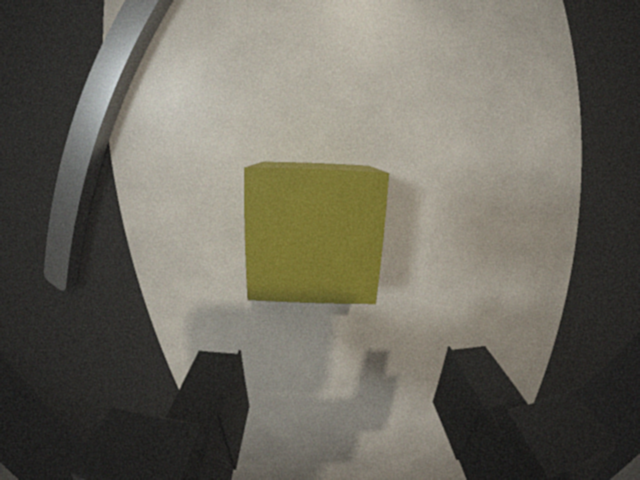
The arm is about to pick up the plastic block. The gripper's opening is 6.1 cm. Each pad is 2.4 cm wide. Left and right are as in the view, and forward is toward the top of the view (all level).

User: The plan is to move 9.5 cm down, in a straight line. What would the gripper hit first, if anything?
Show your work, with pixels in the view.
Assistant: Path of the gripper's tip: [345, 382] to [330, 267]
Height above the table: 7.4 cm to -2.1 cm
After 3.4 cm, a finger hits the plastic block at [259, 300].
Answer: The plastic block

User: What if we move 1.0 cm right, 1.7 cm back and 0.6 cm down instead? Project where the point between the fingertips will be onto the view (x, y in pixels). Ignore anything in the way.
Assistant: [371, 402]

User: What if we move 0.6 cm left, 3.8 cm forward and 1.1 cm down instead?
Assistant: [323, 252]

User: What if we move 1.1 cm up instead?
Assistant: [348, 408]

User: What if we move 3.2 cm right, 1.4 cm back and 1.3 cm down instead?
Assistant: [424, 379]

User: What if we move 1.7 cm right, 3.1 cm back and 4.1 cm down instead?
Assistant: [370, 371]

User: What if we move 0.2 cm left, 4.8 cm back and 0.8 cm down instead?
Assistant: [334, 450]
